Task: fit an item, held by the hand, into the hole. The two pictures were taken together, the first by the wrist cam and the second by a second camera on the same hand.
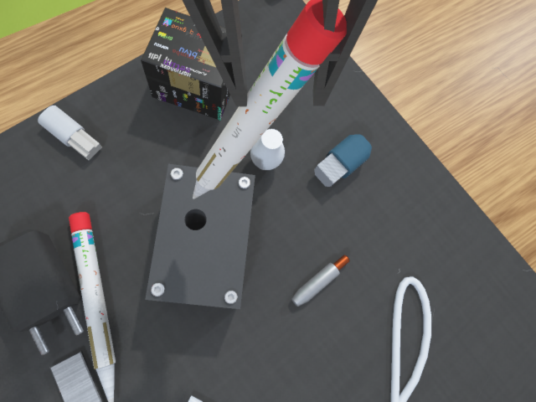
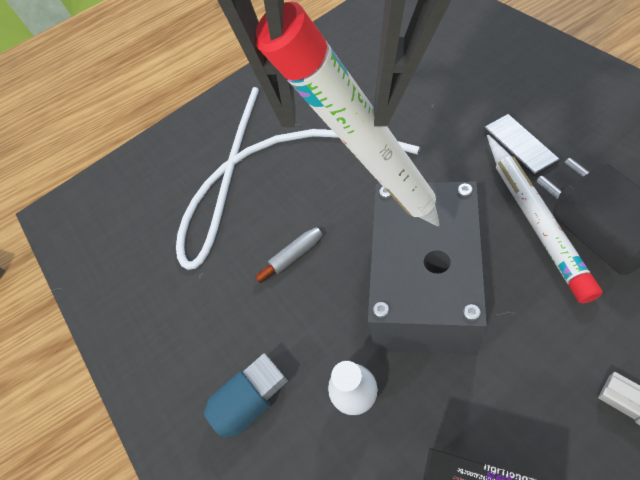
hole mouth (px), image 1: x=195, y=219
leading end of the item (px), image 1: x=193, y=197
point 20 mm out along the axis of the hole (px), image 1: x=193, y=211
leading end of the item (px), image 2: x=438, y=224
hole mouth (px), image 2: x=437, y=261
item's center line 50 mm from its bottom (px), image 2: x=390, y=165
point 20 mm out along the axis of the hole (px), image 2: x=438, y=238
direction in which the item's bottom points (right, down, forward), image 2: [0.48, 0.32, 0.82]
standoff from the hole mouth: 35.2 mm
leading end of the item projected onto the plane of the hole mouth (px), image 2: x=436, y=267
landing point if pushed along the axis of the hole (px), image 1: x=197, y=214

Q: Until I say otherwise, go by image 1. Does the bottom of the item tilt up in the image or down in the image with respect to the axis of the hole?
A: down

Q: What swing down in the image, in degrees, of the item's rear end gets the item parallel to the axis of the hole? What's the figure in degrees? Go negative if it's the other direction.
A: 9

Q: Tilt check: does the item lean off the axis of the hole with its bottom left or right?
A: left

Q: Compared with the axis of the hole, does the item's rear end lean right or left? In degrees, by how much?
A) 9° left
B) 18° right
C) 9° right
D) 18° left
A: B

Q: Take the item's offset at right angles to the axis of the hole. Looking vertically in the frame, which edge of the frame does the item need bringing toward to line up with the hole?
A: The bottom edge

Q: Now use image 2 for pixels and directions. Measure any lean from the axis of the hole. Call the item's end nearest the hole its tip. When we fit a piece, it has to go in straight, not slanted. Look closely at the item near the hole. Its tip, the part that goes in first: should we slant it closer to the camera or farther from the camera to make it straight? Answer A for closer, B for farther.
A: A

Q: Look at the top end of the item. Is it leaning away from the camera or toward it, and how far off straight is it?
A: Toward the camera, 12 degrees
